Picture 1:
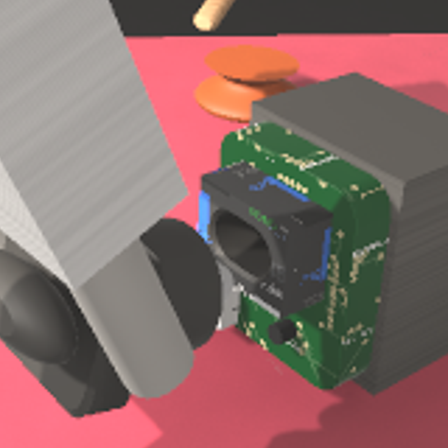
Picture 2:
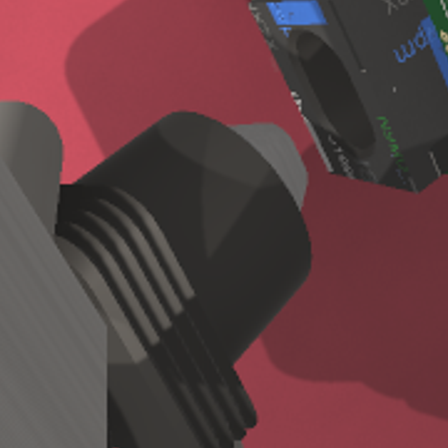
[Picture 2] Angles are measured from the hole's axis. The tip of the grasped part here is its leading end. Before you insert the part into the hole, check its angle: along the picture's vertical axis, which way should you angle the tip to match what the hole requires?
Down
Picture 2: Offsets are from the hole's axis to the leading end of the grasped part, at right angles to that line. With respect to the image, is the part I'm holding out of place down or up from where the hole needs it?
down
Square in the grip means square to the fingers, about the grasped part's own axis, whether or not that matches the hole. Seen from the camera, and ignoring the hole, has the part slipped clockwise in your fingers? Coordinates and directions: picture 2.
Yes
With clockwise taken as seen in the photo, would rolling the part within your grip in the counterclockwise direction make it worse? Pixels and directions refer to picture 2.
No
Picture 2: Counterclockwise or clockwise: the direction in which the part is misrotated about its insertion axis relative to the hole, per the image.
clockwise
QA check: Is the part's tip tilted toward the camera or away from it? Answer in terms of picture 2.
The tip is tilted 14° away from the camera.
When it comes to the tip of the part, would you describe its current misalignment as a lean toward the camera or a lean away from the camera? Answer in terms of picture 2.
Away
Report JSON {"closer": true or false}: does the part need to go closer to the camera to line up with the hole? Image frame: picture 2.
{"closer": true}
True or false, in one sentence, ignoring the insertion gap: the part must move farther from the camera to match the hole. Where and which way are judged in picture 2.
False, it must not move farther from the camera.
